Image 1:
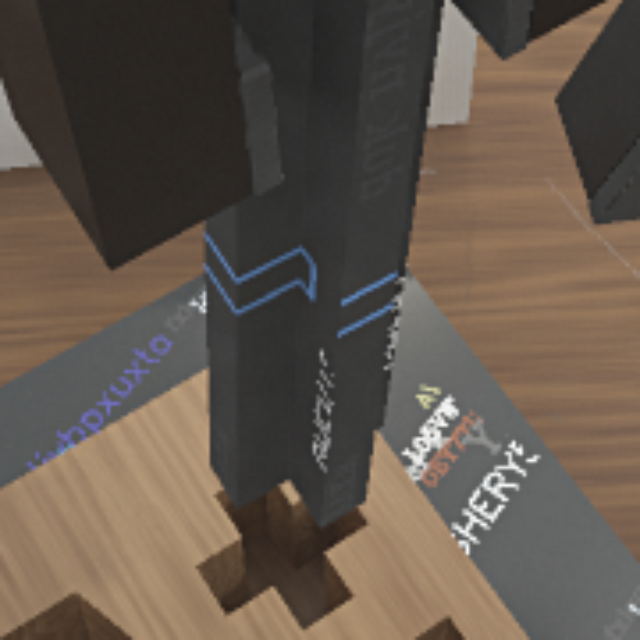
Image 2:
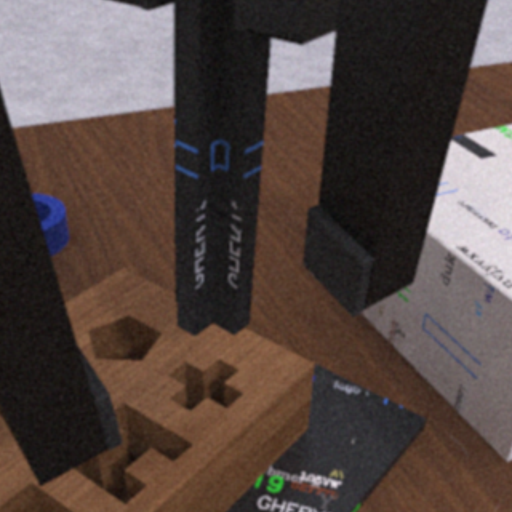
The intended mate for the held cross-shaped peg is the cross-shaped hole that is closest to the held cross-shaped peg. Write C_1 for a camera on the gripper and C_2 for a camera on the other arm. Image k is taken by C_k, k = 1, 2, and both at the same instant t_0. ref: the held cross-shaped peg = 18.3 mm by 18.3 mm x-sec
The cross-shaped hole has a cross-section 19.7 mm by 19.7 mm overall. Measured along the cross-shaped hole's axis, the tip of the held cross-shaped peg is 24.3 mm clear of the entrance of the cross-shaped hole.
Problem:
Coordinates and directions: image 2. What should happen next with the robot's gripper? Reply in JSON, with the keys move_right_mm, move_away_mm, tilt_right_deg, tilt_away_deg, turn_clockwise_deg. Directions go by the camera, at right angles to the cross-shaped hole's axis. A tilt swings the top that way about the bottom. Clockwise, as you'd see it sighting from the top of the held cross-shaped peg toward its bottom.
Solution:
{"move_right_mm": -1.9, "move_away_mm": 1.6, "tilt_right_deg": -2, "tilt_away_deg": 2, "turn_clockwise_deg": -1}
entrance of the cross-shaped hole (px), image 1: (282, 544)
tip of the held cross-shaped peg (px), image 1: (298, 446)
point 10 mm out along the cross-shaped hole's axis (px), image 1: (281, 511)
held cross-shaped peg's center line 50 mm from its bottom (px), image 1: (313, 184)
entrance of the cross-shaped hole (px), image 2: (205, 384)
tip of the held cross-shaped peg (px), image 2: (211, 312)
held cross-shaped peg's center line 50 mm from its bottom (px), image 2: (218, 111)
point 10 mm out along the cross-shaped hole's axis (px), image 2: (204, 354)
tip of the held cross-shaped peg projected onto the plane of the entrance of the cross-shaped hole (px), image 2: (212, 388)
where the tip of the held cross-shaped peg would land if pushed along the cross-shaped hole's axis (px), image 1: (300, 533)
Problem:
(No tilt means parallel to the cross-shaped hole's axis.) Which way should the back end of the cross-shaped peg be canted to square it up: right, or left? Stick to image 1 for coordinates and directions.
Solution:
It should be canted left.
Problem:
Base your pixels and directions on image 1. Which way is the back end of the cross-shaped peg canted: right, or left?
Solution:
It's canted right.
